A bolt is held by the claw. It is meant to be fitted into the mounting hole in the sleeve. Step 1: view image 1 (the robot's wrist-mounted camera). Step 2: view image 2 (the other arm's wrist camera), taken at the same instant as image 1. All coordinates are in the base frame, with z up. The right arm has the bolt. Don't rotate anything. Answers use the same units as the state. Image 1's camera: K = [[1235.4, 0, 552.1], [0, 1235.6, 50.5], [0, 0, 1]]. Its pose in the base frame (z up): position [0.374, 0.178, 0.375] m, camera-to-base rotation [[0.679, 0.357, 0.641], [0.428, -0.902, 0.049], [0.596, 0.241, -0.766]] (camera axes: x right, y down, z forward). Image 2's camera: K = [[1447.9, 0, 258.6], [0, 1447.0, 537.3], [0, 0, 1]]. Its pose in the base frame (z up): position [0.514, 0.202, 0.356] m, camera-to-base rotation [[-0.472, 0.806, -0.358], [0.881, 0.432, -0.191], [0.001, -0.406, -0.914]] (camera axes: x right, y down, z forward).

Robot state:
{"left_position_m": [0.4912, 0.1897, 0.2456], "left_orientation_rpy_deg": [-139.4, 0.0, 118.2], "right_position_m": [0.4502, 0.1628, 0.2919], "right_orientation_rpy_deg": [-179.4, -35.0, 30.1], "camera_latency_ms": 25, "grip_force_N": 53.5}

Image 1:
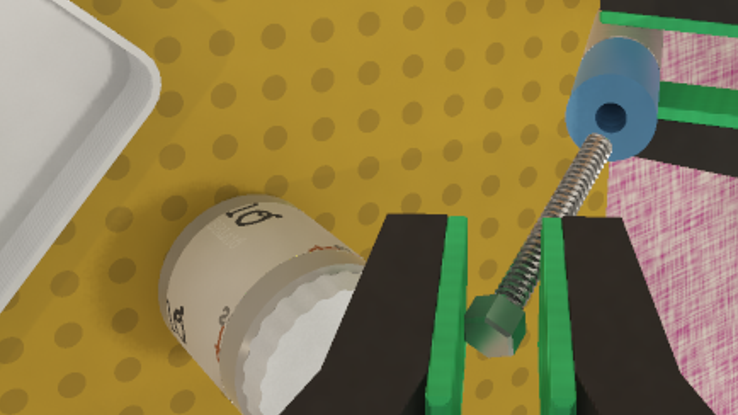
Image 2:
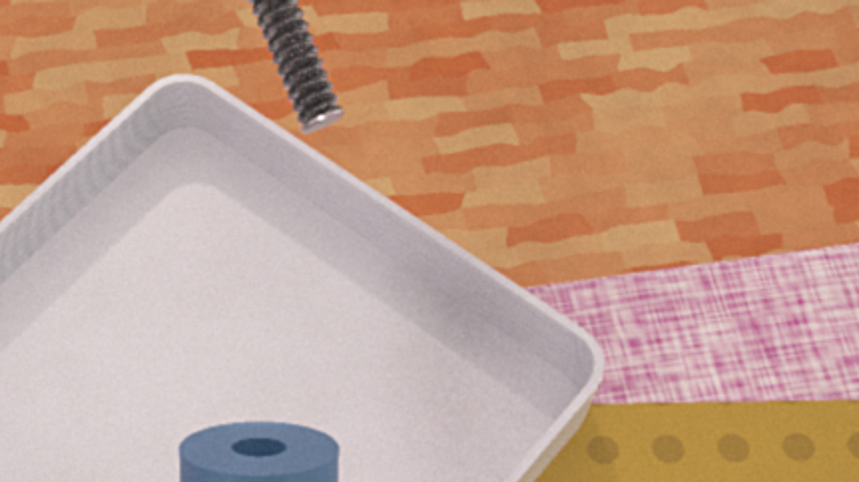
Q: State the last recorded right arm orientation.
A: [-179.4, -35.0, 30.1]
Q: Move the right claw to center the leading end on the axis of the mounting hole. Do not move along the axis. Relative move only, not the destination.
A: [0.0020, -0.0034, 0.0001]
